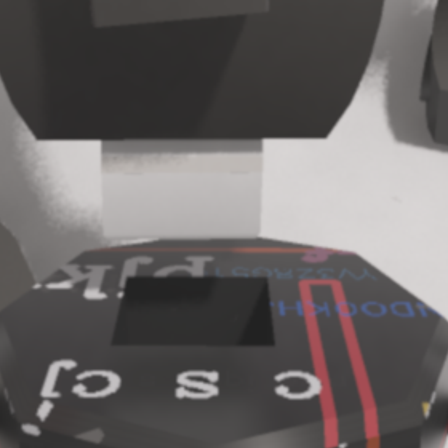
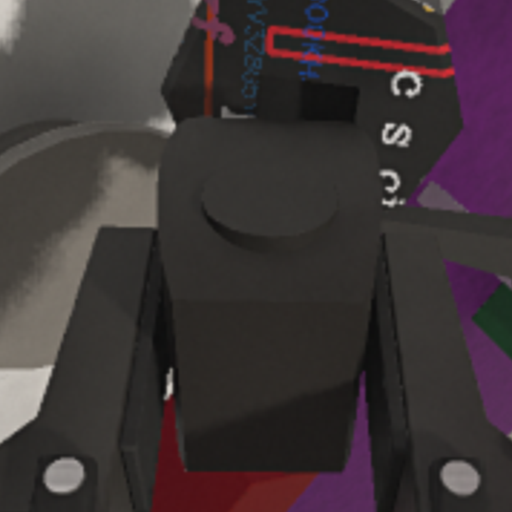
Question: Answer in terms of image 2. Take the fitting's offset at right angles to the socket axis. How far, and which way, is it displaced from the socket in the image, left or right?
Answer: 5.9 mm left
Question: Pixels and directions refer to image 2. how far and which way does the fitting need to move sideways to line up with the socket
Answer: 5.9 mm right
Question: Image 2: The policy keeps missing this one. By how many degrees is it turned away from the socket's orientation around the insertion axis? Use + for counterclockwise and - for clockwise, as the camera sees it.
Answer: 4°
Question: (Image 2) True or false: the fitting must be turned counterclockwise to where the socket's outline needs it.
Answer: False
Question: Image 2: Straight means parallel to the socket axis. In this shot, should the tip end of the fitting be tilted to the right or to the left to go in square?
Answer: It should be tilted to the right.
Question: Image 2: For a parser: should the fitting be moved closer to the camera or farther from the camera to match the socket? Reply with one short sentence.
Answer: It should be moved closer to the camera.
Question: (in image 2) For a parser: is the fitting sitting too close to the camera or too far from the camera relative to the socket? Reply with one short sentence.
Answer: It is too far from the camera.
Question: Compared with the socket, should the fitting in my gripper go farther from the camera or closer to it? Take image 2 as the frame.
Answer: It should go closer to the camera.
